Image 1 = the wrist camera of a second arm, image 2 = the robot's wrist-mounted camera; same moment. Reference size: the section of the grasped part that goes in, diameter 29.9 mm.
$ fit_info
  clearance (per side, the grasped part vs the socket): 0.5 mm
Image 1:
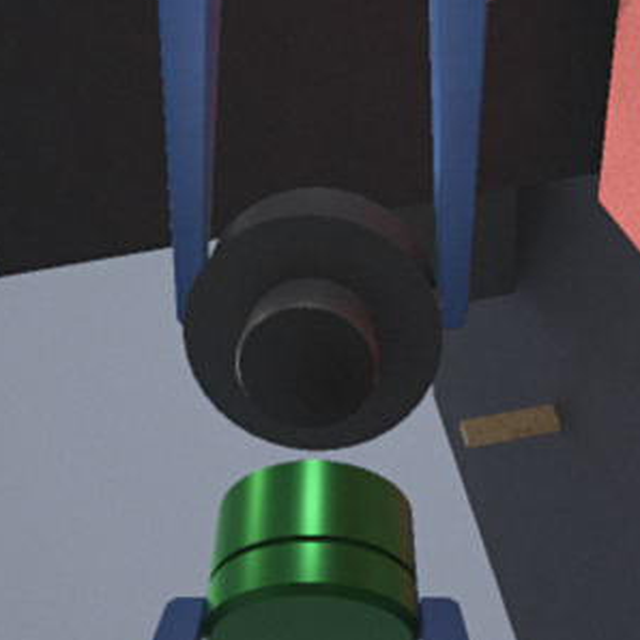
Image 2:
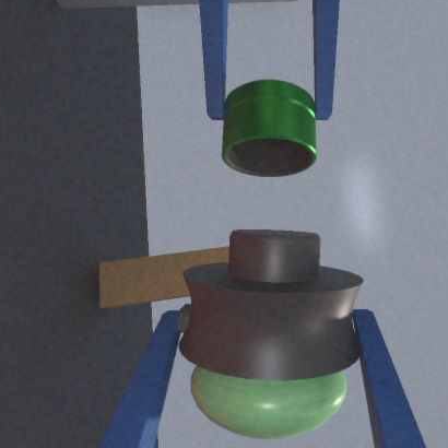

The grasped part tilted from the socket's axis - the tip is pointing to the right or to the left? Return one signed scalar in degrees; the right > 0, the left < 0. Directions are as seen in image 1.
-4
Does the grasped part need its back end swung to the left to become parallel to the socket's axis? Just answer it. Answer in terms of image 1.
Yes
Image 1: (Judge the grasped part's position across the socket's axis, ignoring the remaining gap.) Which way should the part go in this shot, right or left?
It should go right.
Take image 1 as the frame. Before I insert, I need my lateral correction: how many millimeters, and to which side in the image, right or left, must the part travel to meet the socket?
3.0 mm, right
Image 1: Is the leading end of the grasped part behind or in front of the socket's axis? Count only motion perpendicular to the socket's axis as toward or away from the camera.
In front
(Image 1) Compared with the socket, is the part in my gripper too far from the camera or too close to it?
It's too close to the camera.
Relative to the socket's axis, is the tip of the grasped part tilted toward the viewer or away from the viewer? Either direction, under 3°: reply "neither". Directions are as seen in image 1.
Toward
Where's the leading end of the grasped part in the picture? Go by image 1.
[306, 369]
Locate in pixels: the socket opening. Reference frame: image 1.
[315, 517]
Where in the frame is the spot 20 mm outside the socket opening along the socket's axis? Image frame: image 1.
[318, 432]
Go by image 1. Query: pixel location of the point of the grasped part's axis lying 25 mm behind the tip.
[316, 320]
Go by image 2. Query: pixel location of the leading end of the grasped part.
[275, 232]
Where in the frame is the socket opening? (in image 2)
[269, 159]
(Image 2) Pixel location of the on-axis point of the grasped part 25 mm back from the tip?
[272, 309]
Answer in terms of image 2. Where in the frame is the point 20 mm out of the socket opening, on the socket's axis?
[268, 209]
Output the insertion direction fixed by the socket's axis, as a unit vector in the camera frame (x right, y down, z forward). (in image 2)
[-0.01, -0.93, 0.37]
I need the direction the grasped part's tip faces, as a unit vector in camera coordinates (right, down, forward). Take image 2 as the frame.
[0.04, -1.00, 0.06]
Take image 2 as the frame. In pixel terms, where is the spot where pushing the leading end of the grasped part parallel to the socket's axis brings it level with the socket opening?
[275, 150]
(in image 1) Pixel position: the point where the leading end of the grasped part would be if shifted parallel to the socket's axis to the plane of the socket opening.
[300, 493]
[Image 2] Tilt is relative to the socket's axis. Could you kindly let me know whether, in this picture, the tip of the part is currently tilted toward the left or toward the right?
The tip is tilted toward the right.
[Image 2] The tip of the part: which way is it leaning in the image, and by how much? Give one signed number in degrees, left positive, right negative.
-2°
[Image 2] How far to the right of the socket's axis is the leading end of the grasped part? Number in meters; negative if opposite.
+0.0024
